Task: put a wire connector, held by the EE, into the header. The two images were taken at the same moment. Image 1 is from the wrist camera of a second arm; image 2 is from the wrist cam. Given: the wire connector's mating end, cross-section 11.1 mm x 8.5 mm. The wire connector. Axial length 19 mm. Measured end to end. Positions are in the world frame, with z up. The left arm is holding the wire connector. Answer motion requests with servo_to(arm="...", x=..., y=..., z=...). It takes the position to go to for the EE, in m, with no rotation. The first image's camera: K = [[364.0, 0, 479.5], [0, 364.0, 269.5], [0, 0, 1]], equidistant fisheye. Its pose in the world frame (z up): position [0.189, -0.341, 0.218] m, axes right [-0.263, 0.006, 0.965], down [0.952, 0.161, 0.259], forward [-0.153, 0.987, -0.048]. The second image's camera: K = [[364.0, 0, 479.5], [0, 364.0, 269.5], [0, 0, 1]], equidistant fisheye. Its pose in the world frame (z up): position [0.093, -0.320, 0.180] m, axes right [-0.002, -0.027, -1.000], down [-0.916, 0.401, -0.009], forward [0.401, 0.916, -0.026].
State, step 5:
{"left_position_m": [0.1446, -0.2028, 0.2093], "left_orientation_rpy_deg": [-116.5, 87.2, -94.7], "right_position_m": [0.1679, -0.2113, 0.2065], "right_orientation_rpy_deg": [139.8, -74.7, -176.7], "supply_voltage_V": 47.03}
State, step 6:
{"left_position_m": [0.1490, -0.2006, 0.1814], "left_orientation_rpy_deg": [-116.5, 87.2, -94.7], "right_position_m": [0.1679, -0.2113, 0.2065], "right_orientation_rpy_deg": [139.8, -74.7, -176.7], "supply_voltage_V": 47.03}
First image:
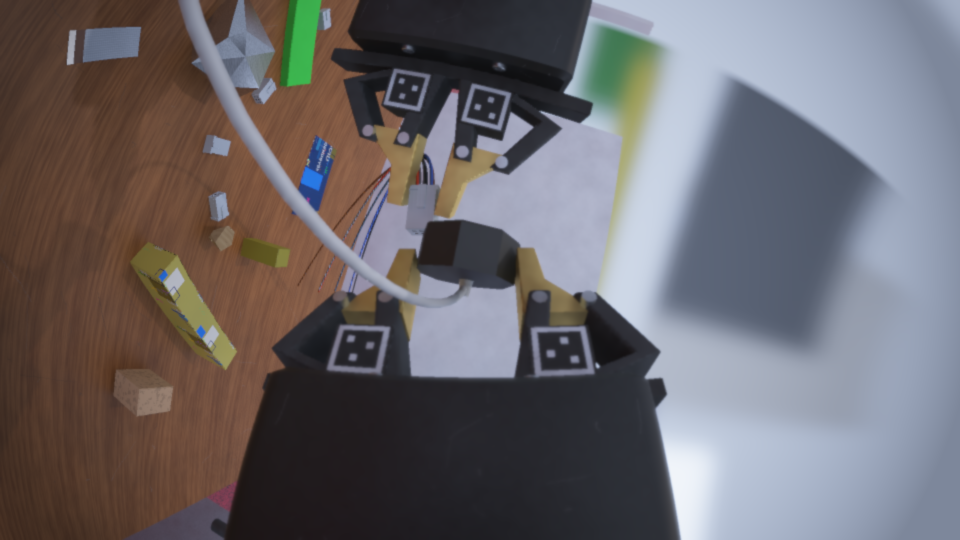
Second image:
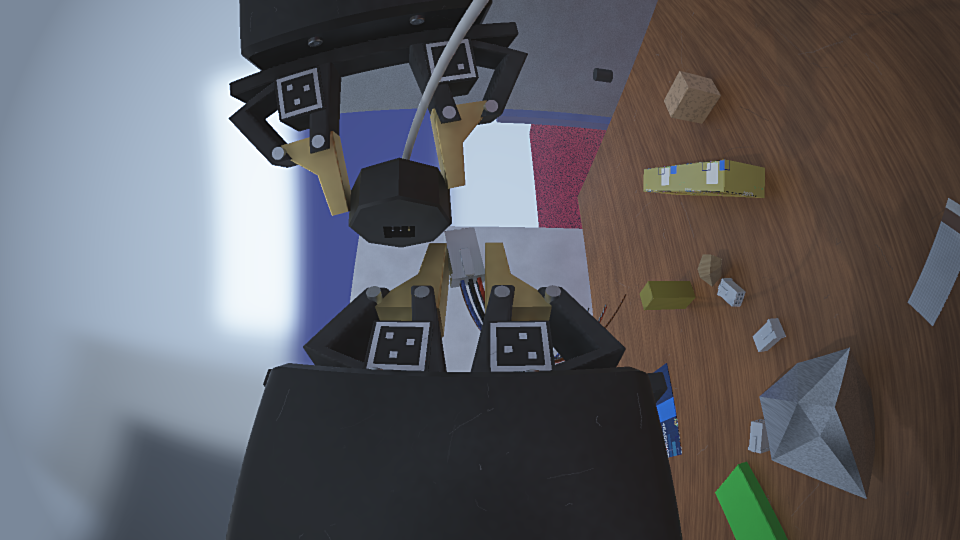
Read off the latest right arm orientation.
[139.8, -74.7, -176.7]
